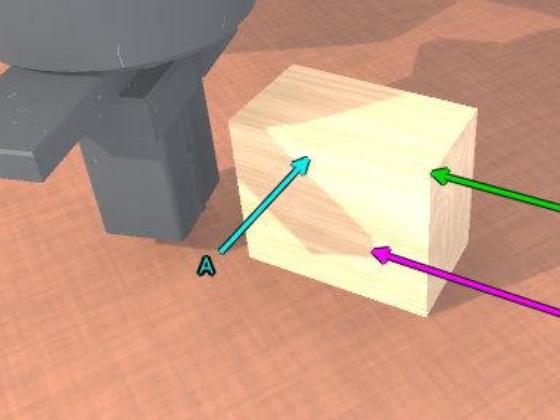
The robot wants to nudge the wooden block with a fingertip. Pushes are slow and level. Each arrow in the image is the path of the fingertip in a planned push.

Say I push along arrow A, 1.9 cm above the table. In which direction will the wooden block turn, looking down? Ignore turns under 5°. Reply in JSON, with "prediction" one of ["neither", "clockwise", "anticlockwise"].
{"prediction": "clockwise"}
